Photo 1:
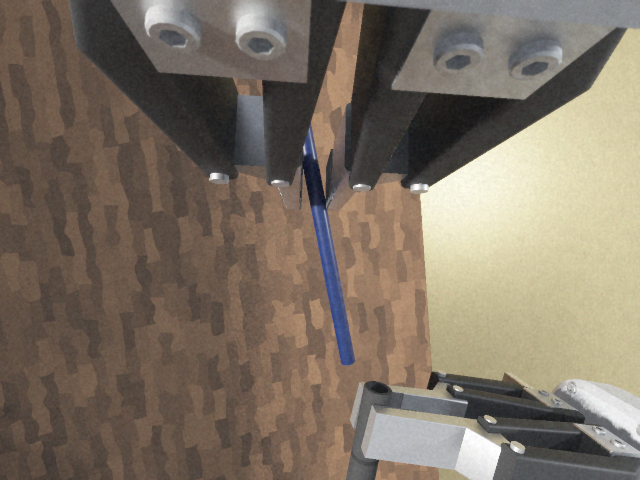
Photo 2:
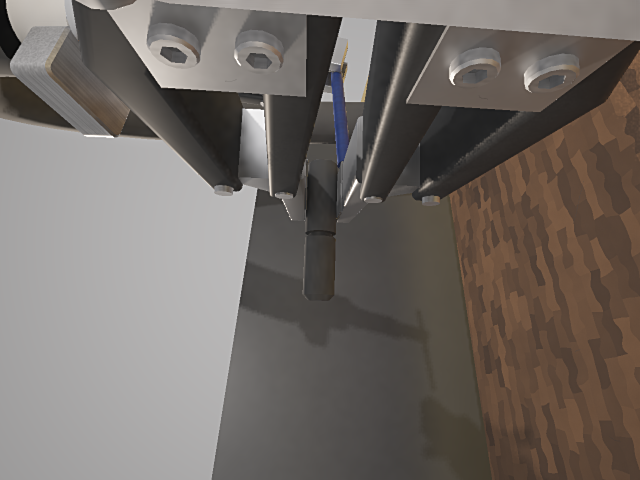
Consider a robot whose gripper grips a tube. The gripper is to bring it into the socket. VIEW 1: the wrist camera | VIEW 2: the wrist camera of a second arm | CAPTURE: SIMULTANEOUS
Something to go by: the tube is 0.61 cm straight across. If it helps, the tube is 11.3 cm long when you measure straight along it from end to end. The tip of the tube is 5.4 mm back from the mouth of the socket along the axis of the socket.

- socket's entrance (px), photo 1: x=378, y=387
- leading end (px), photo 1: x=348, y=361
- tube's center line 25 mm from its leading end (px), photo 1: x=337, y=305
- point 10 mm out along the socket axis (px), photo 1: x=383, y=363
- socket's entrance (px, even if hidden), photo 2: x=322, y=165
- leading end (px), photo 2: x=344, y=165
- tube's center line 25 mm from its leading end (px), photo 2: x=341, y=126
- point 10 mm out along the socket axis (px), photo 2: x=323, y=141
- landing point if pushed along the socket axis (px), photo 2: x=344, y=177
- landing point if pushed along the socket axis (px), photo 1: x=345, y=373

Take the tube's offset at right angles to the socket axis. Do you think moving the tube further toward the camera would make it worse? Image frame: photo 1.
No

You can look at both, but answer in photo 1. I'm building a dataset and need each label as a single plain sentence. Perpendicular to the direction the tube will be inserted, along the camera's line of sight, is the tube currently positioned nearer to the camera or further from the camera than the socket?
It is positioned further from the camera.

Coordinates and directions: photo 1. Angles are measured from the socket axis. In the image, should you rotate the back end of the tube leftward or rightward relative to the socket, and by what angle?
Rightward, 18.9°

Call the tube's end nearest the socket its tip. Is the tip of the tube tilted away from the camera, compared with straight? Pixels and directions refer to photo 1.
Yes
